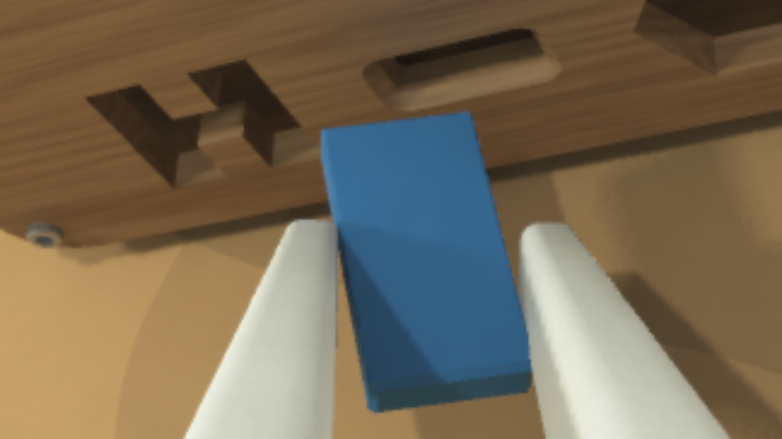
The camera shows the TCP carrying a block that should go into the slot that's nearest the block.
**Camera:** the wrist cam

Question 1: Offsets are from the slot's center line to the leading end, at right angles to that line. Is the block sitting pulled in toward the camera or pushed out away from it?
Pushed out away from the camera, 3 mm.

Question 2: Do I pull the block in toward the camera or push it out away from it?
Pull it in toward the camera, 3 mm.

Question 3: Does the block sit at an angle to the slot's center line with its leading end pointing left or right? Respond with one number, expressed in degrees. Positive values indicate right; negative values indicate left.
-12

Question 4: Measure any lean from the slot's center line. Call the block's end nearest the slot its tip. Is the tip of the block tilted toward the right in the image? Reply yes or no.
no

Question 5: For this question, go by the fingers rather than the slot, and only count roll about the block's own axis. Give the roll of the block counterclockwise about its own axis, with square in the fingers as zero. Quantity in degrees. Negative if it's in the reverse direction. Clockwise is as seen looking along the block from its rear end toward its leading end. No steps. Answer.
0

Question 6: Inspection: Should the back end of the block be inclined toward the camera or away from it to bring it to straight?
The back end should be inclined 5° away from the camera.

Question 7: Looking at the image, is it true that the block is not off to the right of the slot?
Yes

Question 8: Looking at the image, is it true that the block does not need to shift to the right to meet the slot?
No

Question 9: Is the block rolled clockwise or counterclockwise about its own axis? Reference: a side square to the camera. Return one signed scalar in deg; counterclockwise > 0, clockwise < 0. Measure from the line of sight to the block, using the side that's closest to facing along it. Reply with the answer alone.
-9

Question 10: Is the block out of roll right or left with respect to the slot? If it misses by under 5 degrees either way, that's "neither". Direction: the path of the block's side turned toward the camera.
Right
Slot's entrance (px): (461, 71)
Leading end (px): (395, 132)
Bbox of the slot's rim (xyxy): [374, 35, 548, 104]
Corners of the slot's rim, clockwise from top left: (374, 70), (527, 35), (548, 71), (399, 104)
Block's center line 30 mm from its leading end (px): (451, 390)
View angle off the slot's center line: 54 degrees
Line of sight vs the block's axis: 52 degrees
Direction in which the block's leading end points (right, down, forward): [-0.15, -0.79, 0.59]
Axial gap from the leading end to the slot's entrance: 5 mm
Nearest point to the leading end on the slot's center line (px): (460, 116)
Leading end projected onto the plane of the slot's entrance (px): (397, 87)
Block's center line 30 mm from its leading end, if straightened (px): (382, 407)
